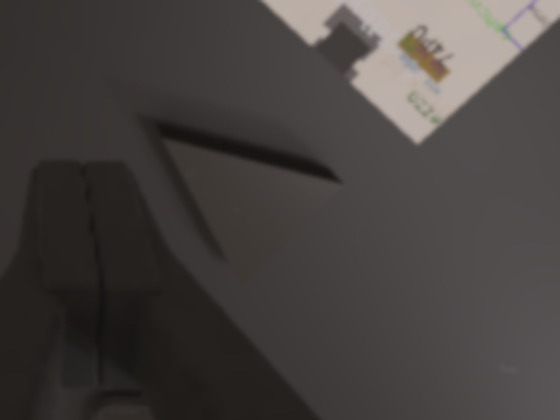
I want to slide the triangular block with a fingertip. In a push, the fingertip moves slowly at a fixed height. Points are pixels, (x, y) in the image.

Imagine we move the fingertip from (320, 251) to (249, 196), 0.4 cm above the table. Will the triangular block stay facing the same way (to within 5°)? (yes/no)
yes
